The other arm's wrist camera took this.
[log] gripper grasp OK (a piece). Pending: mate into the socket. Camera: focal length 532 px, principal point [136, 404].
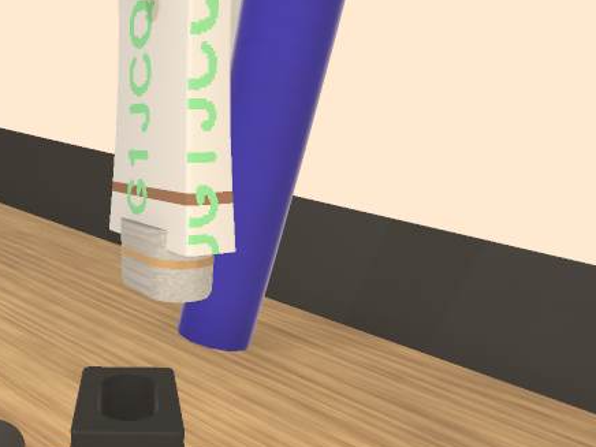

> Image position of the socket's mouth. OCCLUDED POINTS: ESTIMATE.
[128, 395]

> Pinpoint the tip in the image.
[164, 287]

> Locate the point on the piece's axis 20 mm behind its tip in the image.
[166, 172]

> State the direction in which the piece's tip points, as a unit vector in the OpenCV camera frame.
[0.01, 0.89, 0.45]

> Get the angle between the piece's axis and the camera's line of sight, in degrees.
76°

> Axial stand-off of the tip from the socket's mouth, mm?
23 mm

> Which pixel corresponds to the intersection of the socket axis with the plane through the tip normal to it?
[129, 286]

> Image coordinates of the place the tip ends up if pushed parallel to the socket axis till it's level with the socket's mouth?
[160, 397]

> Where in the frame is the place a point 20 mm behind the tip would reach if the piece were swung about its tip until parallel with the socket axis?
[169, 172]

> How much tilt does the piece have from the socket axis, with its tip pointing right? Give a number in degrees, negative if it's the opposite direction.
1

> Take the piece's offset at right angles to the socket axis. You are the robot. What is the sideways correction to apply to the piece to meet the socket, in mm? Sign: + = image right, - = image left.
-7 mm

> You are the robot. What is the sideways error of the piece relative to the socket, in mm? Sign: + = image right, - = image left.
+7 mm

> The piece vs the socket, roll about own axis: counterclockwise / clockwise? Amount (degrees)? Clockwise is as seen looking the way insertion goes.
counterclockwise, 26°

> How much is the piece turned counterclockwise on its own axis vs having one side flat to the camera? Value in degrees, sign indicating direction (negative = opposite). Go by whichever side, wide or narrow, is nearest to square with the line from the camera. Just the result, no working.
29
